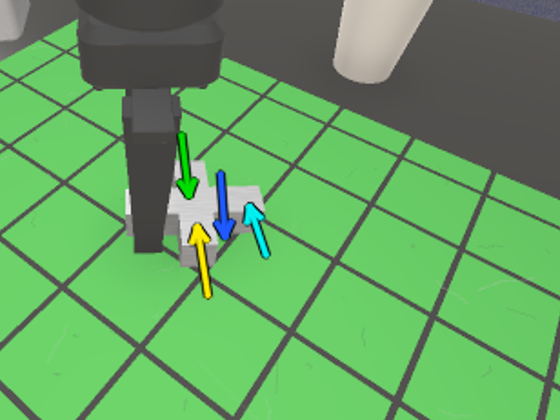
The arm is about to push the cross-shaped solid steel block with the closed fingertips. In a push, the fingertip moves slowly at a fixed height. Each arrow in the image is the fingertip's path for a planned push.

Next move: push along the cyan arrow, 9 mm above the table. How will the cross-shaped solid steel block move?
It slides, and turns counterclockwise by about 25° (seen from above).
